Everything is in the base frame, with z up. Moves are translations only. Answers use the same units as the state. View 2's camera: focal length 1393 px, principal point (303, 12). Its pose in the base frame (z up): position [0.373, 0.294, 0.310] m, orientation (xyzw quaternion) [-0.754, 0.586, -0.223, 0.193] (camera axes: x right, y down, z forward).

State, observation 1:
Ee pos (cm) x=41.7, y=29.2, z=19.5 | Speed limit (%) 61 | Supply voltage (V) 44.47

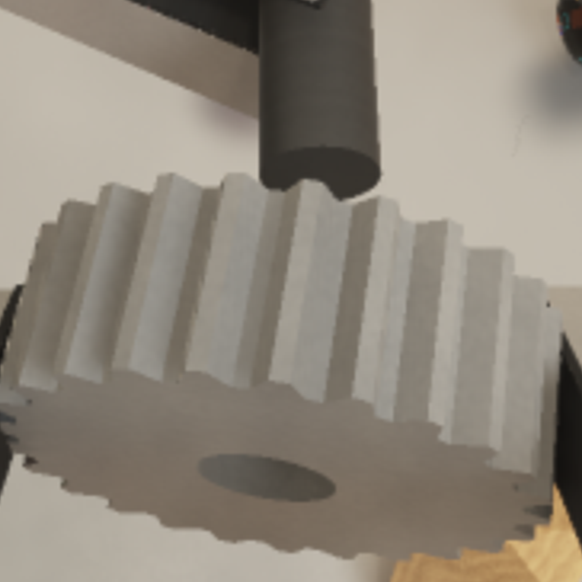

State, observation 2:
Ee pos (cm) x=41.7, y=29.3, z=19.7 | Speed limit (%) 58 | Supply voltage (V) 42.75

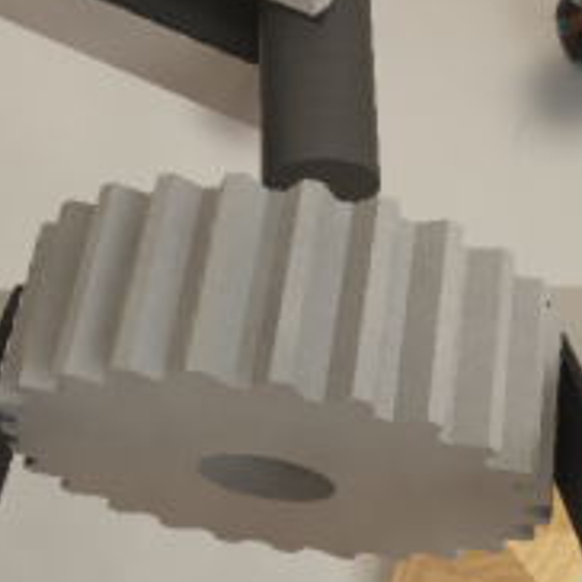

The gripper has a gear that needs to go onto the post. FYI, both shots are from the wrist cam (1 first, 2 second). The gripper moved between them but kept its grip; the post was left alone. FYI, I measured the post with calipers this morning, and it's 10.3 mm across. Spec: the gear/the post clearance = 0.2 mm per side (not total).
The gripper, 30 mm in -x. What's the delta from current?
x=-3.0, y=0.0, z=0.0
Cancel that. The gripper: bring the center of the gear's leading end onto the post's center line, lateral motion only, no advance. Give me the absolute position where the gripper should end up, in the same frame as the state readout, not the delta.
x=41.8, y=29.1, z=19.7
